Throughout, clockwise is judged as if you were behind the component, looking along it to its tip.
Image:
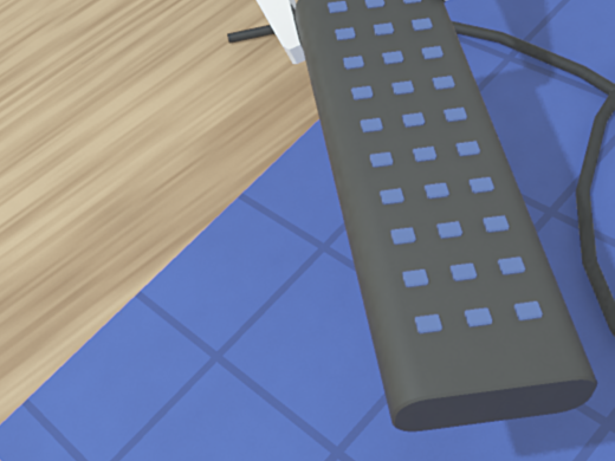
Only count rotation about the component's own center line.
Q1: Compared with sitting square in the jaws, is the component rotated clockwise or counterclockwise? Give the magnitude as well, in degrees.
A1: counterclockwise, 21°
